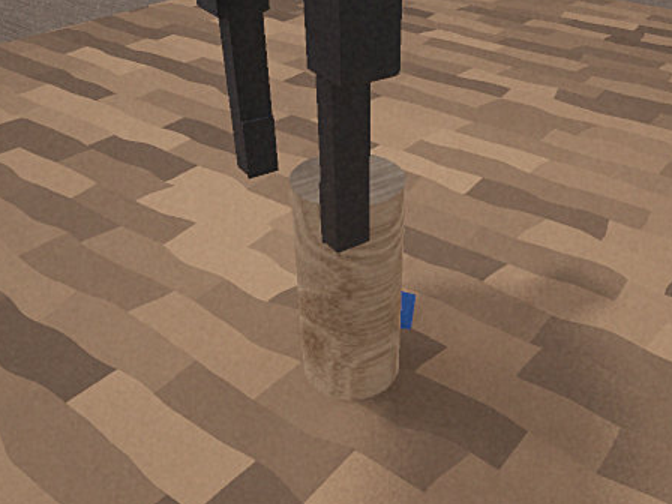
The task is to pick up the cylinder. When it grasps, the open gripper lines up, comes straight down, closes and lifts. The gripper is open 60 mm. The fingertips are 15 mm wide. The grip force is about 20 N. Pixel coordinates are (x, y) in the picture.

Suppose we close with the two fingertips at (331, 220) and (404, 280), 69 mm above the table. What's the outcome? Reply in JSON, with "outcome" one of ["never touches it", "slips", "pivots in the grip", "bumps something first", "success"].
{"outcome": "success"}
